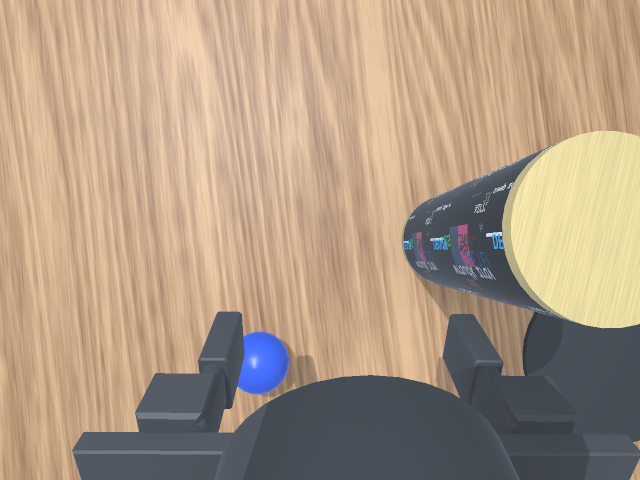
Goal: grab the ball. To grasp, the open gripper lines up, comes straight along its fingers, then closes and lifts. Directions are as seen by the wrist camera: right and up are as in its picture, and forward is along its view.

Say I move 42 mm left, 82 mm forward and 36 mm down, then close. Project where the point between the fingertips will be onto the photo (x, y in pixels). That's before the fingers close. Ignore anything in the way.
(258, 365)

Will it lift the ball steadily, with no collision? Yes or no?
Yes

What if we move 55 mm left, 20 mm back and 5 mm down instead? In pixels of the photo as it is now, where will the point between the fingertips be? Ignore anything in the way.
(163, 368)

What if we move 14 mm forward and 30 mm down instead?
(343, 405)

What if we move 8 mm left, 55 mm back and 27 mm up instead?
(322, 268)

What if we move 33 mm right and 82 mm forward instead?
(395, 300)

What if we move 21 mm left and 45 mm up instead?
(285, 206)

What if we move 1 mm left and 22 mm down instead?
(342, 398)

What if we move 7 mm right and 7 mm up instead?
(365, 315)
